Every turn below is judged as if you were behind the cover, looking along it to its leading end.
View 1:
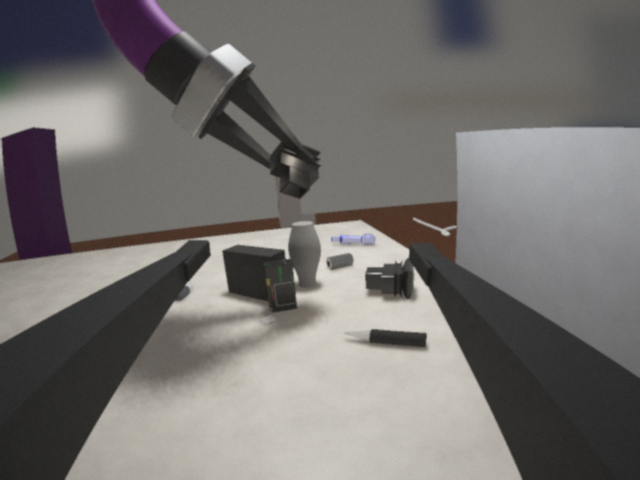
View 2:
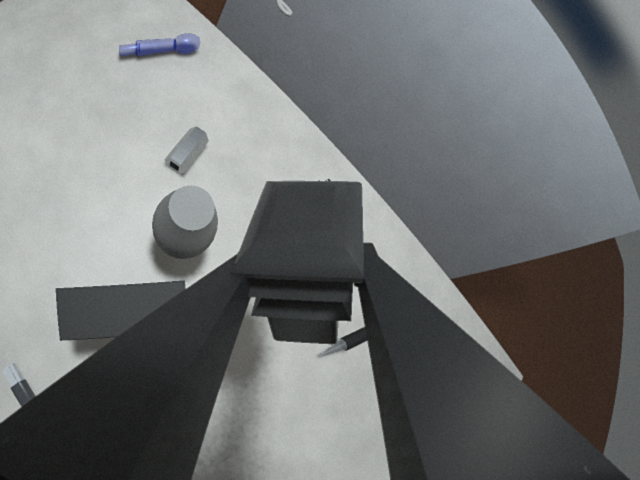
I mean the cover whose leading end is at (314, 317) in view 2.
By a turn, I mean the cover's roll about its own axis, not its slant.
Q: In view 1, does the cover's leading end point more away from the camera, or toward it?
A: toward
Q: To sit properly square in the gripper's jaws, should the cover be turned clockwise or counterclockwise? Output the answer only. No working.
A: counterclockwise
